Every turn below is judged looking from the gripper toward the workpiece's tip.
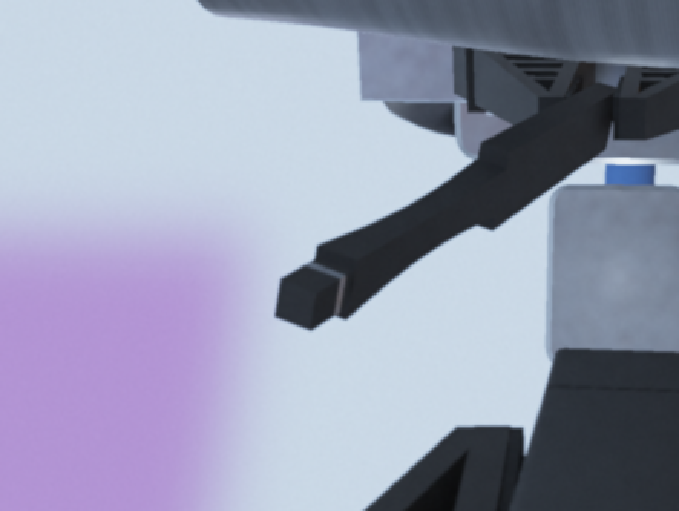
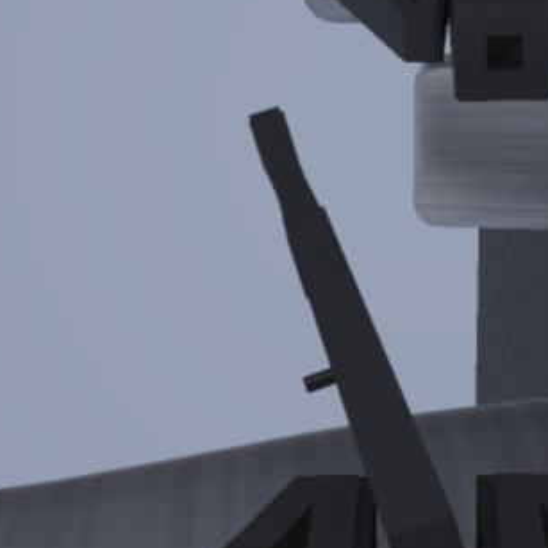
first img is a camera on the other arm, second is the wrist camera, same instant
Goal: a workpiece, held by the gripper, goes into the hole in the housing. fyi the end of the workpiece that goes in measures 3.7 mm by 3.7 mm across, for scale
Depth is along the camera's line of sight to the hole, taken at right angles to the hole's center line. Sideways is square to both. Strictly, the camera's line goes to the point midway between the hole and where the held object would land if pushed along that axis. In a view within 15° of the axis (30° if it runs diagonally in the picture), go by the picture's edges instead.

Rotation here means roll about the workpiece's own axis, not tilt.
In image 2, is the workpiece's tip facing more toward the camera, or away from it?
away
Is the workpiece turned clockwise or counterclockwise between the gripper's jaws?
counterclockwise
